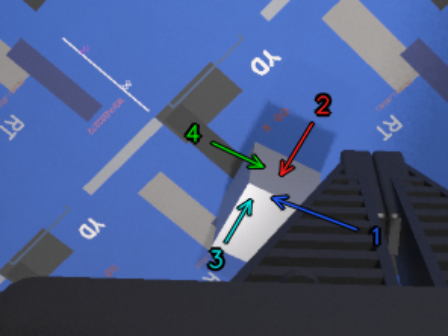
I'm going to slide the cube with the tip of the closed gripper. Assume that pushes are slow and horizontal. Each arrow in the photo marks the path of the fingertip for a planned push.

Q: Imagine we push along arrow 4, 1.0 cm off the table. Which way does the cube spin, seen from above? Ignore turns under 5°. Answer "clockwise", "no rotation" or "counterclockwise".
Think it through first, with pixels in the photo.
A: The push goes from (212, 142) to (262, 166).
In the photo, it goes mostly right.
The center of mass is at (269, 207). Projected to the push's height, it's at (270, 195).
The push's line passes above the center of mass.
Pushing right, above the center of mass, turns it clockwise.
Answer: clockwise
